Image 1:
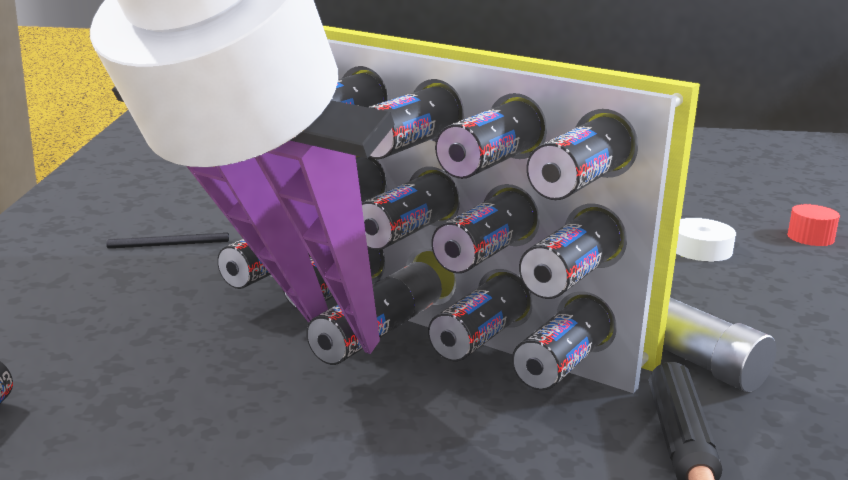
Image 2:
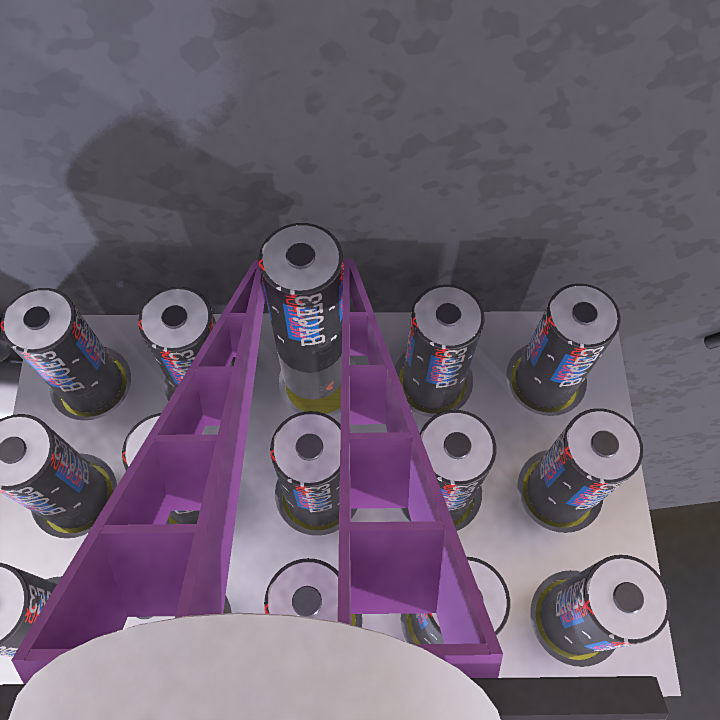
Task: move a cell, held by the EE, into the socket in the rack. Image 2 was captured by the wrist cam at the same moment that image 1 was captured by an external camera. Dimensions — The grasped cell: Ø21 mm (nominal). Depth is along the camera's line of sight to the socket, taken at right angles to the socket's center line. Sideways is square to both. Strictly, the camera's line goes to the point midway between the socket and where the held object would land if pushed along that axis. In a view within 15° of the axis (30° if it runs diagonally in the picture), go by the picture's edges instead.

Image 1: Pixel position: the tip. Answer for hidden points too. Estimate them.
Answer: (422, 283)
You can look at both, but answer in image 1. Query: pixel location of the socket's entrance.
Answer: (430, 276)
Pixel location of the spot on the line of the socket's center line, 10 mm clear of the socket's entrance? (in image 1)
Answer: (418, 283)
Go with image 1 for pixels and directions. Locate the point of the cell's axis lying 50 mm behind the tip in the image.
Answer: (356, 323)
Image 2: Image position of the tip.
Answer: (313, 370)
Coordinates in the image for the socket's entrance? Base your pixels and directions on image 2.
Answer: (319, 380)
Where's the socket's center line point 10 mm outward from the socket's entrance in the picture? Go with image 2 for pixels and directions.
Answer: (317, 368)
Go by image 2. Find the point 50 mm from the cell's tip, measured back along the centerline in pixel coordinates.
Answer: (305, 296)
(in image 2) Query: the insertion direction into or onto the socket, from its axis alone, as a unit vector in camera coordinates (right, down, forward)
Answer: [0.00, 0.41, 0.91]
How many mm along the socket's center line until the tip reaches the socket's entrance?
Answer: 8.5 mm
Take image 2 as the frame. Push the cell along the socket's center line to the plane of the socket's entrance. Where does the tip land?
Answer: (315, 380)
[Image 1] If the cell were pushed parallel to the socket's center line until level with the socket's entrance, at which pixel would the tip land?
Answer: (432, 277)
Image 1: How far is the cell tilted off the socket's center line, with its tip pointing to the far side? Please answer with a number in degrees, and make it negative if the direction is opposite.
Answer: -0.3
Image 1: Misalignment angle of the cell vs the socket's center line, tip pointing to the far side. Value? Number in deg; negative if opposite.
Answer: -0.3
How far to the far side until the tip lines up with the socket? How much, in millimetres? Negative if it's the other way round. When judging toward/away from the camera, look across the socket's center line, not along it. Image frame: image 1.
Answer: 1.1
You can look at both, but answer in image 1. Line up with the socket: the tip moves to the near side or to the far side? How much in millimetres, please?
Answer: far side, 1.1 mm
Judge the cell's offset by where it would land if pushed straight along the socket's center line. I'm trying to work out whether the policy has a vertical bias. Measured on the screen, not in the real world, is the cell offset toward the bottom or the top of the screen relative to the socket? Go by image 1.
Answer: Bottom
